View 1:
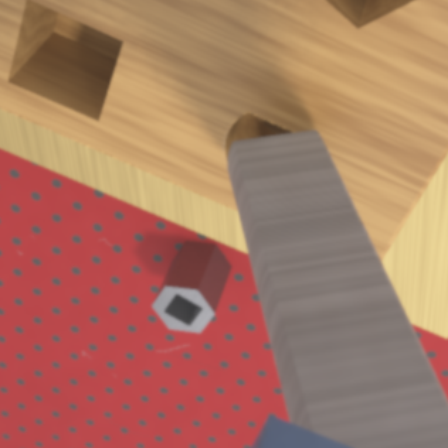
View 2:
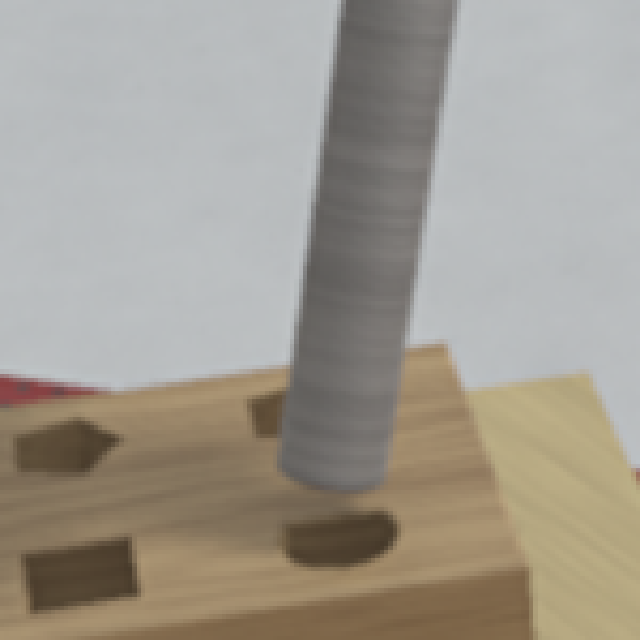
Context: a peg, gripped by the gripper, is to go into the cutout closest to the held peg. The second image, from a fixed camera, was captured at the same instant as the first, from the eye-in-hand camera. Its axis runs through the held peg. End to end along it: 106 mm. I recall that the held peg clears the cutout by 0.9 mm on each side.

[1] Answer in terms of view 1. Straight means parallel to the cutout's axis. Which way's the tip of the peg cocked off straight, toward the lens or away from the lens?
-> Away
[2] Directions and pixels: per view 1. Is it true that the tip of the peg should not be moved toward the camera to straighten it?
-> No
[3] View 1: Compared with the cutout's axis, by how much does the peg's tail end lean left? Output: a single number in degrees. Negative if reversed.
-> -16
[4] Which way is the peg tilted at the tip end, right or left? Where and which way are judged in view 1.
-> Left
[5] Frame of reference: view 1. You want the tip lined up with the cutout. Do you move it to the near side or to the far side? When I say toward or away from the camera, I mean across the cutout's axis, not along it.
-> far side
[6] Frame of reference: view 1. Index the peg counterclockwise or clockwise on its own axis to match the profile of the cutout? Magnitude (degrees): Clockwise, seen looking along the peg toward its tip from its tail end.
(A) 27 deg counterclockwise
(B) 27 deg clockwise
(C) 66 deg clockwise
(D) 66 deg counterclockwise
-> B
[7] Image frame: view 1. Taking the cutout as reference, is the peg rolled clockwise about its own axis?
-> no
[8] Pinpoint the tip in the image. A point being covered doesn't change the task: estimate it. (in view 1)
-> [276, 159]
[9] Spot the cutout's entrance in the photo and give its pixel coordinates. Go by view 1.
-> [275, 155]
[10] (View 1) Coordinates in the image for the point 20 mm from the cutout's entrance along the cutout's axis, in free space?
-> [255, 210]
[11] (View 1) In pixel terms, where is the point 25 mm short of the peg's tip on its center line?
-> [299, 221]
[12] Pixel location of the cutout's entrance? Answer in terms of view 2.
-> [337, 534]
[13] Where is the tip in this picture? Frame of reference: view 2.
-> [330, 477]
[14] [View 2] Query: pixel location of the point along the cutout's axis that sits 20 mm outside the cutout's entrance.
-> [327, 435]
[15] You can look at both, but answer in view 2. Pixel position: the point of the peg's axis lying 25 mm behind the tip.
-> [350, 337]
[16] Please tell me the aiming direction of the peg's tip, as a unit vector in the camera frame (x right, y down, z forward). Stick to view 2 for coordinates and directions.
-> [-0.15, 0.94, 0.31]
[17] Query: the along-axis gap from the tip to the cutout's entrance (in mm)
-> 9
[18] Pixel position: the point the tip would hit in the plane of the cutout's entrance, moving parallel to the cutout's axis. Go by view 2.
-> [334, 520]
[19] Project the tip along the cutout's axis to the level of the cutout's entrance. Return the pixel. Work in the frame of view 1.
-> [284, 137]
